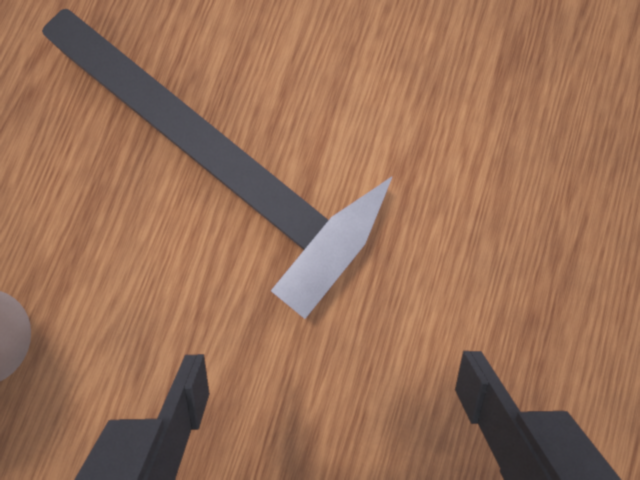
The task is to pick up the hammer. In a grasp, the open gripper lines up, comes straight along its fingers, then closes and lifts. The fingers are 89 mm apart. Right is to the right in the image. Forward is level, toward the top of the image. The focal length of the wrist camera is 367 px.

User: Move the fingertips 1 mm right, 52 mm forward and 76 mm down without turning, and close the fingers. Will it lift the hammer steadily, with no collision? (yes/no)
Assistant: no

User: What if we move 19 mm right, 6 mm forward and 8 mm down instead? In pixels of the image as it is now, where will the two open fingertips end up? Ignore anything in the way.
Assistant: [265, 352] and [498, 349]

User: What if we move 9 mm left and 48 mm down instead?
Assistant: [214, 349] and [399, 346]

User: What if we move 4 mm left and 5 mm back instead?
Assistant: [195, 387] and [447, 383]

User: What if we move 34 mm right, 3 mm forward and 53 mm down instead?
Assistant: [305, 339] and [482, 337]

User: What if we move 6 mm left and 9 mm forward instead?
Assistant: [190, 348] and [440, 345]
